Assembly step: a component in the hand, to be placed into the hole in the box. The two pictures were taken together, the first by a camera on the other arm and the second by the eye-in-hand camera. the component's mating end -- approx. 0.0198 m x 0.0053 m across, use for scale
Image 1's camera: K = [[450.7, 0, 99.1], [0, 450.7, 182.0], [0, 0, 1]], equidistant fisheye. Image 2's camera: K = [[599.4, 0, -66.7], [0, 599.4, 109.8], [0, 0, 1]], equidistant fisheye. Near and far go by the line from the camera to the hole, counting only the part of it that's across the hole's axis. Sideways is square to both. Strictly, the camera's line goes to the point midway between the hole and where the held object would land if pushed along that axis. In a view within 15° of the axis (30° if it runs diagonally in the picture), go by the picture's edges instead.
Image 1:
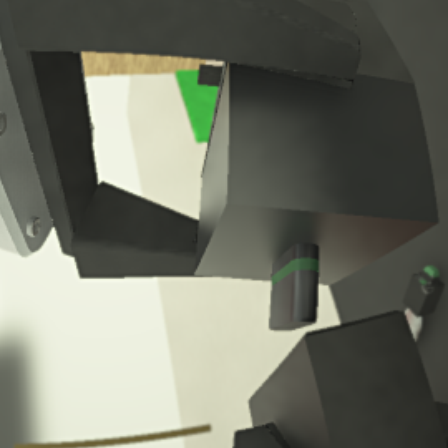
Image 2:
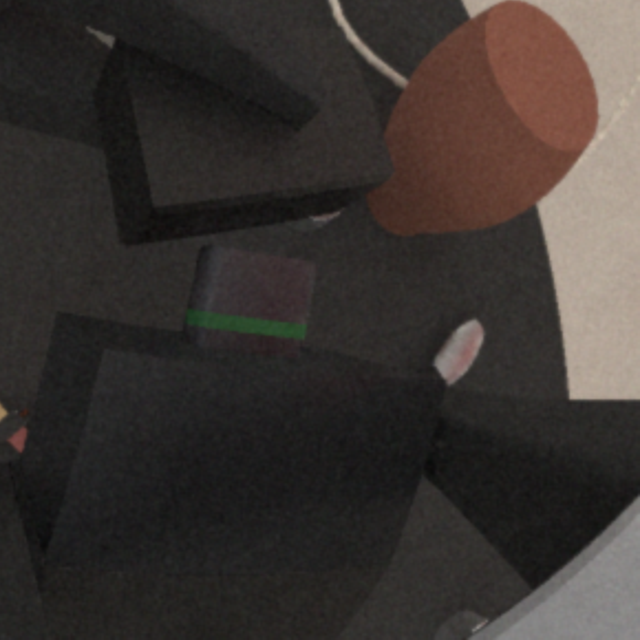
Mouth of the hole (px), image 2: (235, 221)
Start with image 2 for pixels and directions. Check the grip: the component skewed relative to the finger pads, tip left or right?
Right
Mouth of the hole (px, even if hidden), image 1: (326, 353)
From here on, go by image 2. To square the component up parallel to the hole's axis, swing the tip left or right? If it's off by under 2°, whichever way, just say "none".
Left
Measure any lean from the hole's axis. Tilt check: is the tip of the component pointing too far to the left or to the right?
right
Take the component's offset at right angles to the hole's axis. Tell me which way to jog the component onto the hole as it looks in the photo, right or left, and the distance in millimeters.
Left, 2.7 millimeters
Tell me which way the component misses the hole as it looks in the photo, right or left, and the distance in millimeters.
Right, 2.7 millimeters
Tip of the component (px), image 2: (260, 254)
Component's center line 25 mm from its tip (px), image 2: (224, 421)
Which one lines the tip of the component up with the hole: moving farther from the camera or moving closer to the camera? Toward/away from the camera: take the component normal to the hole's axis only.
Farther
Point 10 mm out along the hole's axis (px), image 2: (248, 282)
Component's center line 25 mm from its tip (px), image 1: (294, 205)
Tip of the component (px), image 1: (291, 326)
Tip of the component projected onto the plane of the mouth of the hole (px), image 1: (299, 359)
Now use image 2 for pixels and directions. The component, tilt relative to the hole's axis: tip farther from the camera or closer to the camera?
Closer
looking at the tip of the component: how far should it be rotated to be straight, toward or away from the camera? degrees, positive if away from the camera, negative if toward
+4°
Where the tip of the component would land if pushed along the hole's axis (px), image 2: (251, 209)
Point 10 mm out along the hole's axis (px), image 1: (313, 307)
